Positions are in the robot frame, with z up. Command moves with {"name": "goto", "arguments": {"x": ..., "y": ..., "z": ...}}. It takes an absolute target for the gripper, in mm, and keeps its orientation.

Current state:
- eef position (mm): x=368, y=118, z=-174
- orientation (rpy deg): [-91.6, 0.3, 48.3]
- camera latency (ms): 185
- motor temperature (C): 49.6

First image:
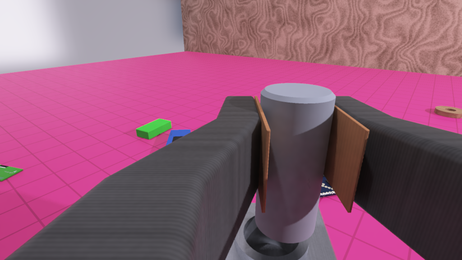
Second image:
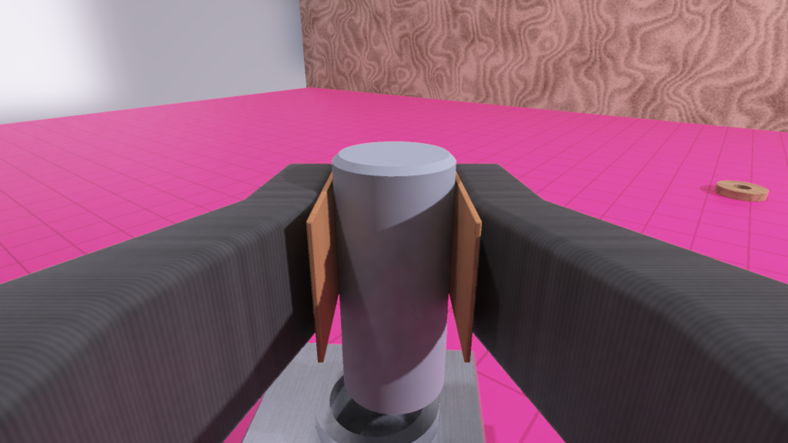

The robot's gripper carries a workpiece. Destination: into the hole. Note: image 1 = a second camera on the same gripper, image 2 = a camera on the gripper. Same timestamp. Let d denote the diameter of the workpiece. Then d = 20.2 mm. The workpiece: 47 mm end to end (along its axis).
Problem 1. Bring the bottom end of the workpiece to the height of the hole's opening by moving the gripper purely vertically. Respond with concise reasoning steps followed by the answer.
Now at x=368, y=118, z=-174
Move by x=0, y=0, z=-7
x: 368 + 0 = 368
y: 118 + 0 = 118
z: -174 - 7 = -181
=> {"name": "goto", "arguments": {"x": 368, "y": 118, "z": -181}}
